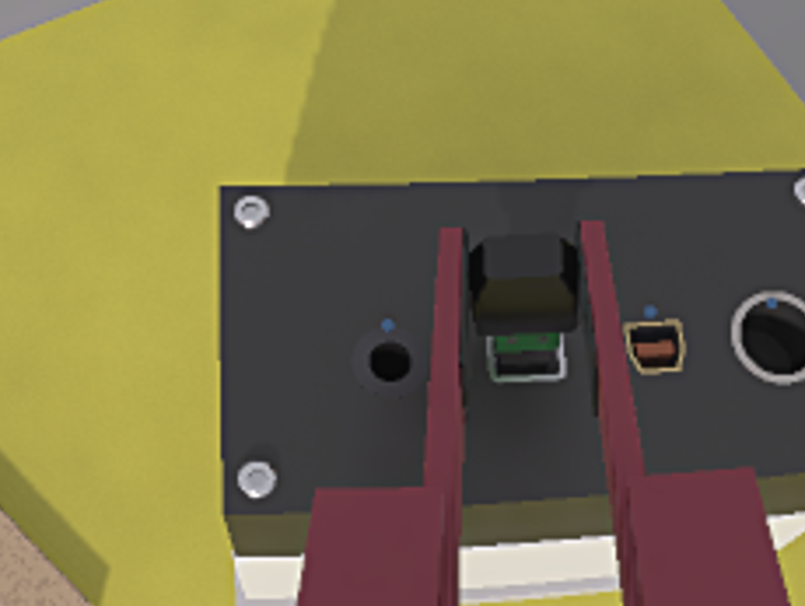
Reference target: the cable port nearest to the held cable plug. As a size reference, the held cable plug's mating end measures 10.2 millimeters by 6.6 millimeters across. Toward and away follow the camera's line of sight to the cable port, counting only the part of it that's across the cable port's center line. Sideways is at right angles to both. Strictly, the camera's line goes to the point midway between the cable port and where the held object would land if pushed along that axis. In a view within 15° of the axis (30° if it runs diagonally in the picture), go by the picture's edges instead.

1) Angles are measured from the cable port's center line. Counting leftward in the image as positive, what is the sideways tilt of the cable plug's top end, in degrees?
9.8°
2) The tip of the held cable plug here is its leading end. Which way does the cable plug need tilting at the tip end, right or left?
Left
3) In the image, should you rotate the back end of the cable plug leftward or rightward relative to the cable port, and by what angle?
Rightward, 9.8°
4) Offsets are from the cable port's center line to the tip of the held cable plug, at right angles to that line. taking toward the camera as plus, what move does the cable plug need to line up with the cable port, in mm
+2.2 mm
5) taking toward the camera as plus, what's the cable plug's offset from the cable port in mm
-2.2 mm
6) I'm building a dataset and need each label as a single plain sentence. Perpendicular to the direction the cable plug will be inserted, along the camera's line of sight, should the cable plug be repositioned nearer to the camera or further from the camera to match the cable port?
It should be repositioned nearer to the camera.
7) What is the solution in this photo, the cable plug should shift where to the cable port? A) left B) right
B
